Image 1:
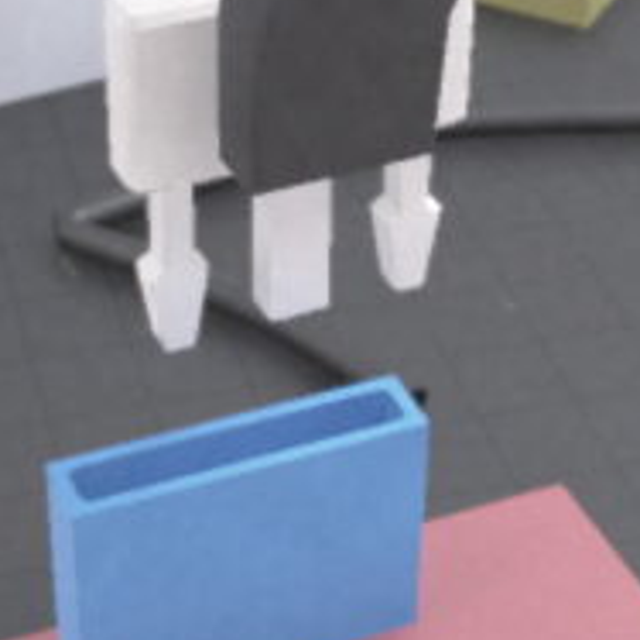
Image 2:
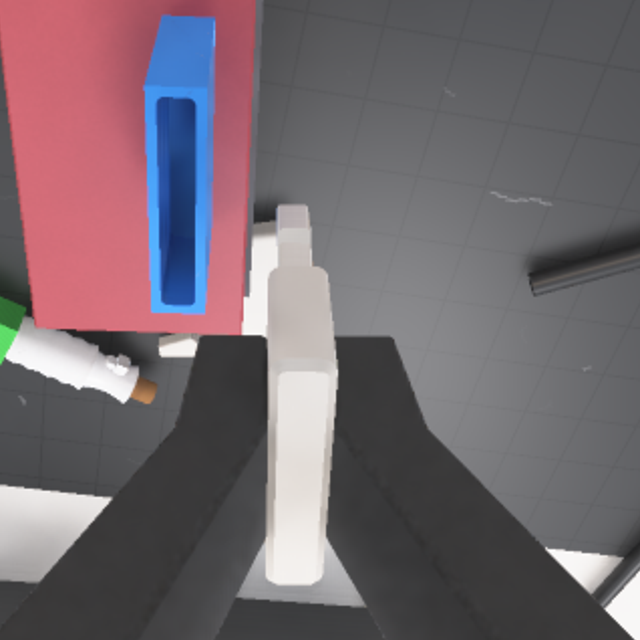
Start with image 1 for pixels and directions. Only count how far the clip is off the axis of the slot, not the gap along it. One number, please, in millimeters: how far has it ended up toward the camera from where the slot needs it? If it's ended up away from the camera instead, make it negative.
-20.8 mm
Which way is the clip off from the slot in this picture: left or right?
right
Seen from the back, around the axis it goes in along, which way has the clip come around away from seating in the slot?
Counterclockwise
